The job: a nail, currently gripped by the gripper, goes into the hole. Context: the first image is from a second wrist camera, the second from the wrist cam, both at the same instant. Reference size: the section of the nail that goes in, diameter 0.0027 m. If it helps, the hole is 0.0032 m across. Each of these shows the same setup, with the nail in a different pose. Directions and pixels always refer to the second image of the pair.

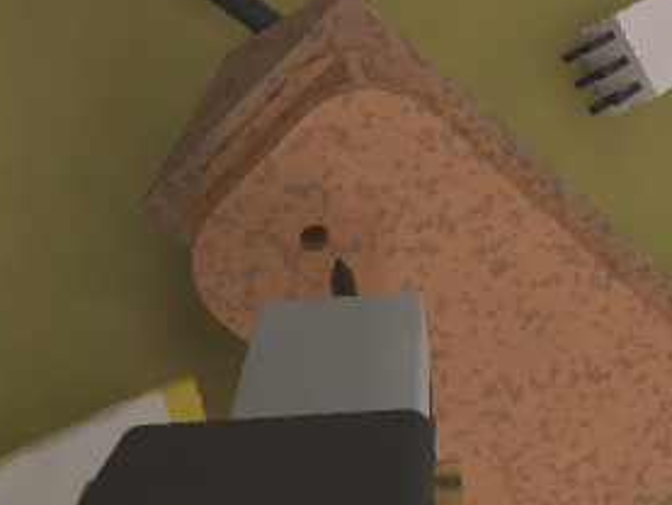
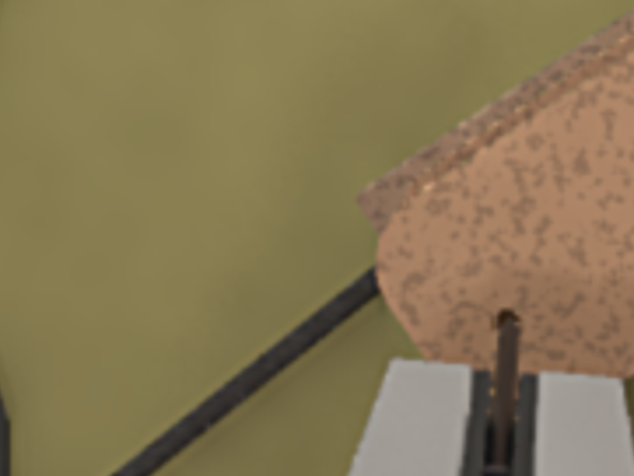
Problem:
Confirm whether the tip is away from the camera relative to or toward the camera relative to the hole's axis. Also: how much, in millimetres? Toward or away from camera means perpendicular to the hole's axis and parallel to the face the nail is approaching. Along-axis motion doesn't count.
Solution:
2.4 mm toward
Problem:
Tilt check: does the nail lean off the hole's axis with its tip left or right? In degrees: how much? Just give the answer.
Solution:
4° left
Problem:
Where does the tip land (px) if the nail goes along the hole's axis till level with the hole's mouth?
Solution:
(513, 306)

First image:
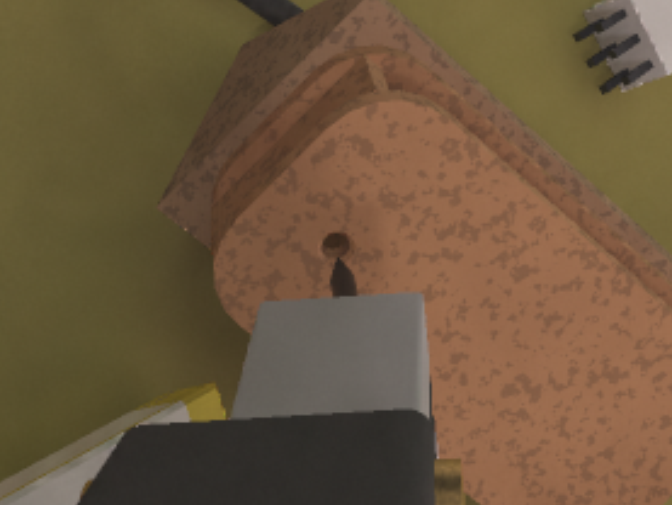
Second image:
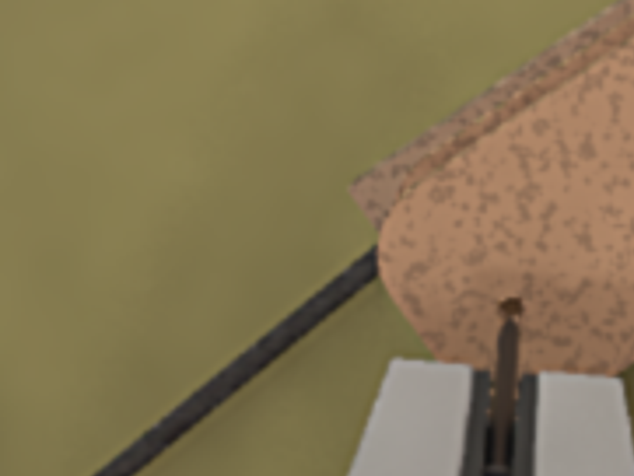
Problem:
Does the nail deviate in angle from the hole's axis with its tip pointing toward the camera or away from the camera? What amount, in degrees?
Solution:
0°
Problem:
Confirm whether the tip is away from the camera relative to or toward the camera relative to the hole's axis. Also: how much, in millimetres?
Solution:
0.0 mm
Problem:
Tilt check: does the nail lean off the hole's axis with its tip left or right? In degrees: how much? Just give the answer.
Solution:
0°
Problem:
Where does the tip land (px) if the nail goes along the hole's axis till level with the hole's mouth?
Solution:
(511, 311)
